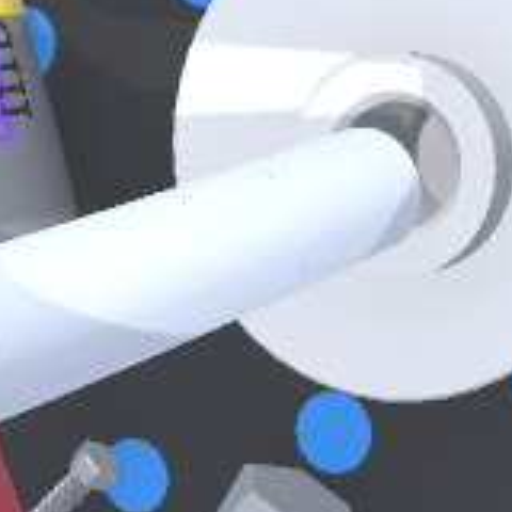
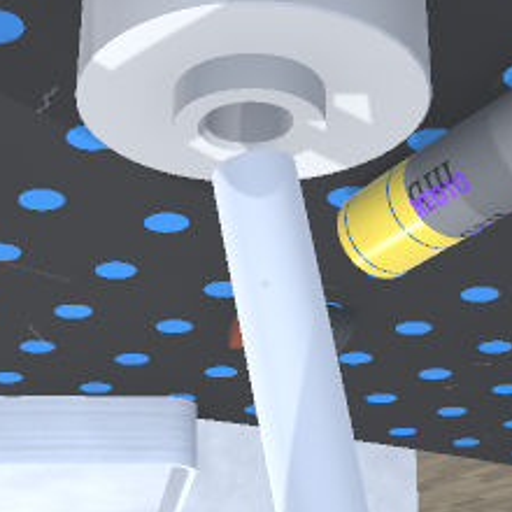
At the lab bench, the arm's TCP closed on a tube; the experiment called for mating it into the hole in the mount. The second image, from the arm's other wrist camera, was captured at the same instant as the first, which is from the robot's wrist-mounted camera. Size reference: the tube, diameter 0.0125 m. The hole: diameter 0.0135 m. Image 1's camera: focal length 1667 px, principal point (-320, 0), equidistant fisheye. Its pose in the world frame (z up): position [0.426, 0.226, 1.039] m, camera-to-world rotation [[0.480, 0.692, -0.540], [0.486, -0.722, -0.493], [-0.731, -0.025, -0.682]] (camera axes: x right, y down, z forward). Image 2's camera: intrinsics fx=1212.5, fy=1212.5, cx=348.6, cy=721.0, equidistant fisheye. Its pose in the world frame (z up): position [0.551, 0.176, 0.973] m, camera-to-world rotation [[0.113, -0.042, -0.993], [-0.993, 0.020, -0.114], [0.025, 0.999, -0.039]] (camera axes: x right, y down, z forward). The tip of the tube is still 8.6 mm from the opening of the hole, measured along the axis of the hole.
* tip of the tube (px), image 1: (366, 190)
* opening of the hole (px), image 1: (391, 166)
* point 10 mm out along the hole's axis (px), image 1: (353, 172)
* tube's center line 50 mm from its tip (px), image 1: (40, 316)
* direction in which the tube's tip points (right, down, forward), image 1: [0.79, -0.11, 0.60]
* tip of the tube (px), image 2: (253, 170)
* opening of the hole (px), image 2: (249, 127)
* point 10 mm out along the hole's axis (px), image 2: (249, 184)
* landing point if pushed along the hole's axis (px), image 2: (253, 121)
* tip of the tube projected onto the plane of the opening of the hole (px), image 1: (398, 184)
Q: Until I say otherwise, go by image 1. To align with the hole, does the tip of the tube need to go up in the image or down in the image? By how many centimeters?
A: up, 0.2 cm
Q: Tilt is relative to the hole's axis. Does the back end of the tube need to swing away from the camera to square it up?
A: No
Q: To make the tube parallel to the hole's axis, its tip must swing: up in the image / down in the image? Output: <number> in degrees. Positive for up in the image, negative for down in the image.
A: -6
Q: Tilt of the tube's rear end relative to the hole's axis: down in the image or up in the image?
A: down
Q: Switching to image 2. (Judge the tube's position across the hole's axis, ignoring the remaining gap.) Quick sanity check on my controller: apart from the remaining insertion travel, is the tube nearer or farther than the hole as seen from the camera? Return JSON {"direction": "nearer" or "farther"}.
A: {"direction": "nearer"}
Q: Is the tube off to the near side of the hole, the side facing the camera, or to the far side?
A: near
